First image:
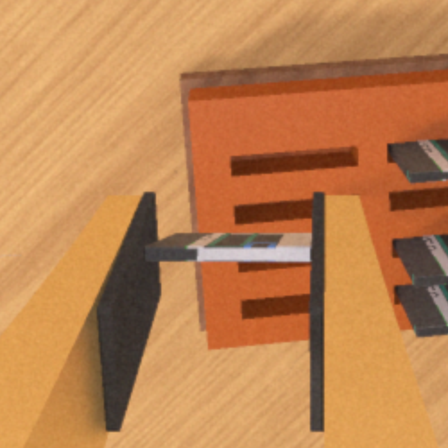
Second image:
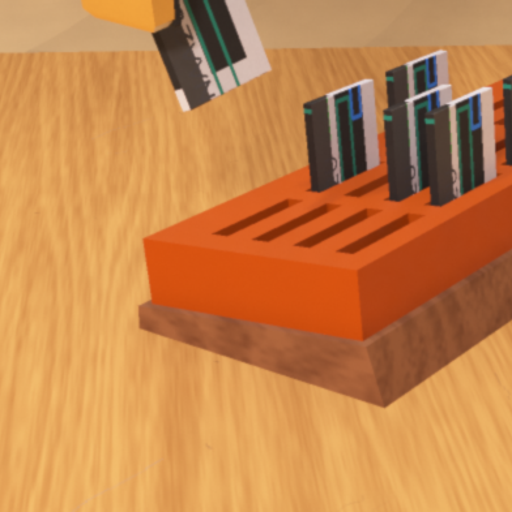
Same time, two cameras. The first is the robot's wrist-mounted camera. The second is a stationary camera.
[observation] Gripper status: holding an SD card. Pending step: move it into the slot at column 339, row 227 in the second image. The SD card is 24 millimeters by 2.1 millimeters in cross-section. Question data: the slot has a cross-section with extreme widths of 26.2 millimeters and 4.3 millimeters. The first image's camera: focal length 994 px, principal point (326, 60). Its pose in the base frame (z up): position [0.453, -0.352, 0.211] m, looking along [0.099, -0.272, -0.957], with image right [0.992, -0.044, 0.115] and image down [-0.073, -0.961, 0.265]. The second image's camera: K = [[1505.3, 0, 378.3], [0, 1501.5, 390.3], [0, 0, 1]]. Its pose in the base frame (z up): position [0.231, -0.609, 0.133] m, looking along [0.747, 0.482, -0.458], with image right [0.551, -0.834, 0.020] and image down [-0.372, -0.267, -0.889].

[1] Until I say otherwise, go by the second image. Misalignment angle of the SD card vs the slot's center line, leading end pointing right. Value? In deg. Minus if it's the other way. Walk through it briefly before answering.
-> Leading end at (228, 90)
10 mm back along its center line: (209, 41)
If it were straight, that would be at (222, 38)
The difference has a component of 14.0 px left
At about 5.25 px/mm, that's 14.0 / 5.25 = 2.7 mm
Its tail end leans asin(2.7 / 10) = 16° that way, so its leading end points right
So: 16

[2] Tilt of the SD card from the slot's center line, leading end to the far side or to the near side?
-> near side

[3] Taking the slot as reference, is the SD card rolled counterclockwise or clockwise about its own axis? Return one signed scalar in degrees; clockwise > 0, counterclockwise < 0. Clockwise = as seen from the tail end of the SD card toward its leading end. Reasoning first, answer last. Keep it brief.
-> Across its leading end, its midline runs from (187, 111) to (268, 71)
Matched to the slot, that would run from (190, 110) to (265, 72)
So it's rolled about 4° clockwise
So: 4
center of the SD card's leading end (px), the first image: (245, 238)
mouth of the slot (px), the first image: (300, 257)
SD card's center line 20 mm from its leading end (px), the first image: (235, 247)
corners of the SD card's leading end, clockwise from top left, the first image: (177, 232), (314, 232), (314, 244), (177, 244)
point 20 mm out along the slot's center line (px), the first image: (309, 294)
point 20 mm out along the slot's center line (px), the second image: (330, 129)
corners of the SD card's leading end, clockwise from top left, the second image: (183, 112), (264, 72), (271, 70), (190, 110)
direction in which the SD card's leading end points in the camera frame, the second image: [0.34, 0.89, 0.31]
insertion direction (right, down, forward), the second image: [0.07, 0.91, 0.40]
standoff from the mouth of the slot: 29.3 mm
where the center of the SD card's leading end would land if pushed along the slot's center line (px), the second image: (245, 235)
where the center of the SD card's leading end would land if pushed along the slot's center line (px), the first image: (241, 190)
